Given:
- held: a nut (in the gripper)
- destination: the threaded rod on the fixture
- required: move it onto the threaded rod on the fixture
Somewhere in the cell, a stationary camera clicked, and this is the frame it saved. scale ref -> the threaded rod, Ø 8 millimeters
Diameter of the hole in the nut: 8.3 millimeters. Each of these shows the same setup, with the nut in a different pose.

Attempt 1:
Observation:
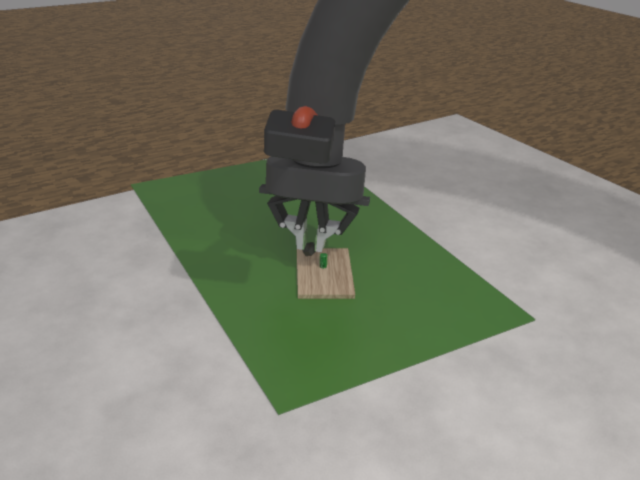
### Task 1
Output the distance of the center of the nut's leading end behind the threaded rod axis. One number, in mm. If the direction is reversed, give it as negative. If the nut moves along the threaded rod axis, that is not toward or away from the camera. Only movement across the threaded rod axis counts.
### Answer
-1
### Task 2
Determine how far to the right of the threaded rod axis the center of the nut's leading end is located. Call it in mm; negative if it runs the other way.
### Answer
-12
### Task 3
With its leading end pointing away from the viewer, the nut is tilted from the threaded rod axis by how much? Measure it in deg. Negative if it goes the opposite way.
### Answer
7
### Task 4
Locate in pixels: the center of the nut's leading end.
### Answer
(311, 251)
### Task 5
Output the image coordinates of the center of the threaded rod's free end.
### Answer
(323, 254)

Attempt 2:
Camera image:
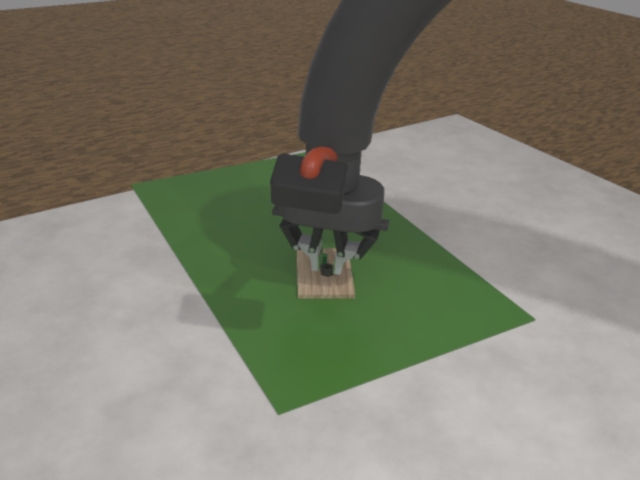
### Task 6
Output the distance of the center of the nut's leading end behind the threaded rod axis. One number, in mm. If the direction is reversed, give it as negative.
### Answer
-33
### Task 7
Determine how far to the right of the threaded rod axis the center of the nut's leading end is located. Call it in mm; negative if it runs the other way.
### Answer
4
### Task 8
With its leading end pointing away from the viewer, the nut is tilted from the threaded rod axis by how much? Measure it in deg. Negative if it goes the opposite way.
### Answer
0
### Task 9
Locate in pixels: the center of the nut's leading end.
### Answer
(327, 273)
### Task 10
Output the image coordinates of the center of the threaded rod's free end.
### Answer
(323, 254)

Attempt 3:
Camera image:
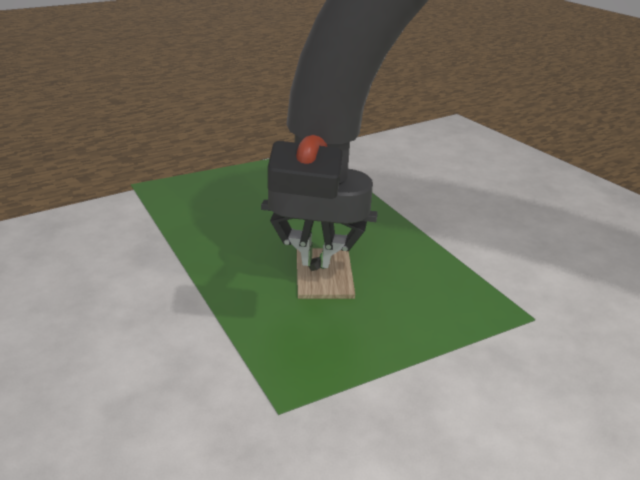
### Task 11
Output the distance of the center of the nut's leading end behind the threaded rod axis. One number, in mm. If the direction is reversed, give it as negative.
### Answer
-28
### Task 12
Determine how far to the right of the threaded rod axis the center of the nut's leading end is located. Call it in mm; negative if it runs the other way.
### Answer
-6
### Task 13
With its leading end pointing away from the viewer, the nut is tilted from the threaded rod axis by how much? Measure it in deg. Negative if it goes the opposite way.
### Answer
-5
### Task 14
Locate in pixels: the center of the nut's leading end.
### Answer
(316, 266)
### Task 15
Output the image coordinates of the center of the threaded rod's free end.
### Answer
(323, 254)

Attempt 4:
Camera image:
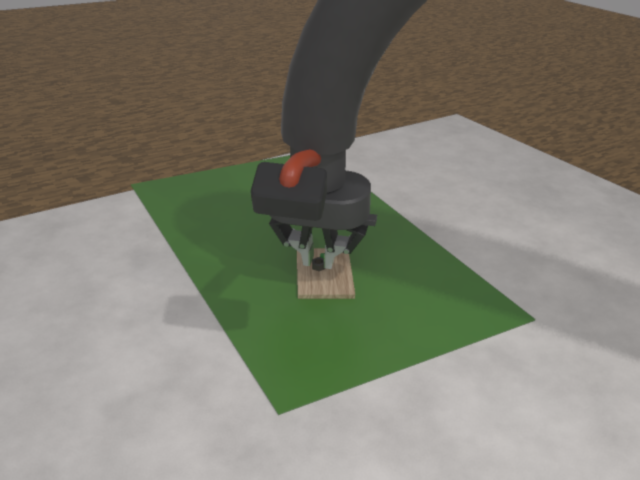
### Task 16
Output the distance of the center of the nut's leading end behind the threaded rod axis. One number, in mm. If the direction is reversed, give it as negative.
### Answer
-23
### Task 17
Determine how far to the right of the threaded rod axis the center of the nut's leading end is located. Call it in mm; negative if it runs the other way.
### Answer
-4
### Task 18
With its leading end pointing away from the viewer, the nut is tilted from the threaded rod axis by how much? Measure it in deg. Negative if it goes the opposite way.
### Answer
4
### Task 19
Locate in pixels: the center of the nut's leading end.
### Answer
(318, 267)
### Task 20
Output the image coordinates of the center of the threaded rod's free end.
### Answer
(323, 254)

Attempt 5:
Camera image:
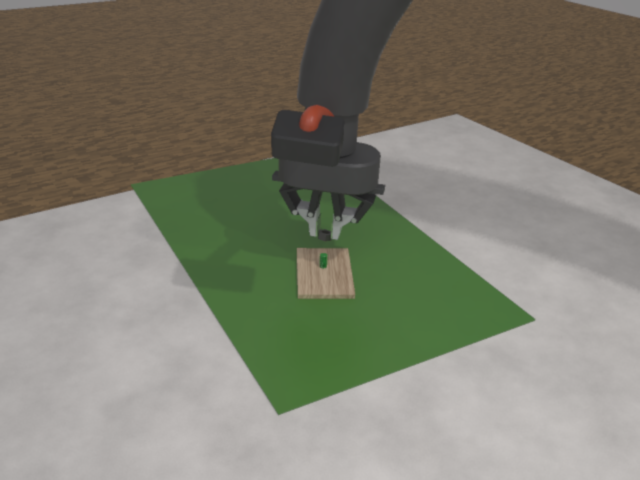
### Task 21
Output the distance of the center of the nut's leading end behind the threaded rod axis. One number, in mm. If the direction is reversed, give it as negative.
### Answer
0
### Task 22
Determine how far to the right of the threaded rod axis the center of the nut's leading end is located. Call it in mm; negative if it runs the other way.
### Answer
0
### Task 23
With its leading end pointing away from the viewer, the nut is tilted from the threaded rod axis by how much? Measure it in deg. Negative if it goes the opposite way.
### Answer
-8
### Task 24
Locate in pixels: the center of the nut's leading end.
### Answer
(324, 238)
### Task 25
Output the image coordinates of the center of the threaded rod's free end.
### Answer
(323, 254)
